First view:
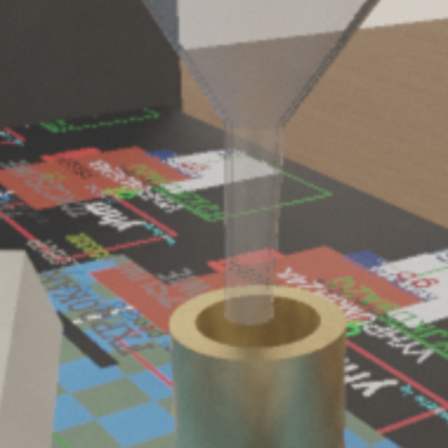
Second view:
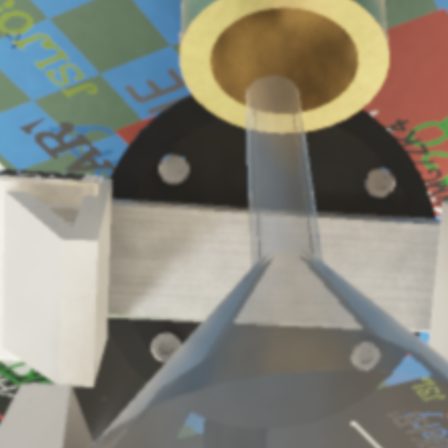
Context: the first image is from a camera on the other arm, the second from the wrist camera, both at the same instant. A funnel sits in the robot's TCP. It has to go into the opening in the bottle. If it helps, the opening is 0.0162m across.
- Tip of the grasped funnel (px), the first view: (248, 316)
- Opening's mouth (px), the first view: (258, 320)
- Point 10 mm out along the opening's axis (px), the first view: (256, 247)
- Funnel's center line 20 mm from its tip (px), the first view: (253, 159)
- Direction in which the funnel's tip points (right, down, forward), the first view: [-0.05, 0.95, 0.31]
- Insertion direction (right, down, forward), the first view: [-0.01, 0.93, 0.37]
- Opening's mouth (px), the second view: (284, 63)
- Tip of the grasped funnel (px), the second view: (272, 95)
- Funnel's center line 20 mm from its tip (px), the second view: (284, 238)
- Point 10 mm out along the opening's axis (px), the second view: (286, 135)
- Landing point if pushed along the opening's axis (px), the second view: (272, 82)
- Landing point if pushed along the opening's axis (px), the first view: (248, 330)
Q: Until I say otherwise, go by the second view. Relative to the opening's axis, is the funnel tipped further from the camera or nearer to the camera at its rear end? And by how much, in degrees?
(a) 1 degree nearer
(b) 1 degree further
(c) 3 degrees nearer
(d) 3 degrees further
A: c
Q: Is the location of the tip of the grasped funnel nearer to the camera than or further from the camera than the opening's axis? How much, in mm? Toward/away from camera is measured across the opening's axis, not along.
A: 2.8 mm further
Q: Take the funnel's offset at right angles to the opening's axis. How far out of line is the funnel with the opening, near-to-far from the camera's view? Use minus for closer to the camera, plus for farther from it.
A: +2.8 mm
